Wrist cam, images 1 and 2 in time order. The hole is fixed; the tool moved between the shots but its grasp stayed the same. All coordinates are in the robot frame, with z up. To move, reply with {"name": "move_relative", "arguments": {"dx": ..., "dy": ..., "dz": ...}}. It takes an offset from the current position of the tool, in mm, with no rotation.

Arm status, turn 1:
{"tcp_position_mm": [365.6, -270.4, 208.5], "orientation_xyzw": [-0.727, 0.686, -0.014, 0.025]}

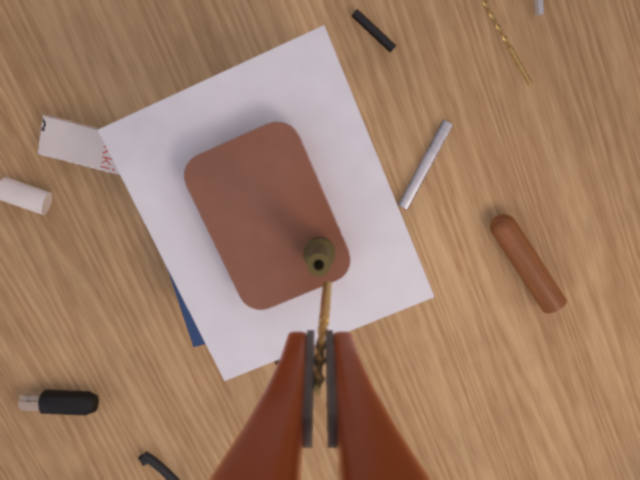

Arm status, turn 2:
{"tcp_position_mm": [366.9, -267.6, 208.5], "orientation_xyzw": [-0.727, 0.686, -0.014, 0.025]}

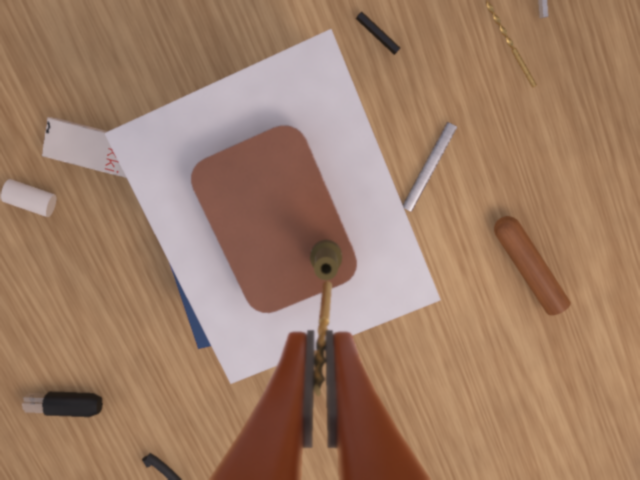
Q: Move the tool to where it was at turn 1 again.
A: {"name": "move_relative", "arguments": {"dx": -1.3, "dy": -2.8, "dz": 0.0}}
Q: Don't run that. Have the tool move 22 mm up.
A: {"name": "move_relative", "arguments": {"dx": 0.0, "dy": 0.0, "dz": 22.0}}
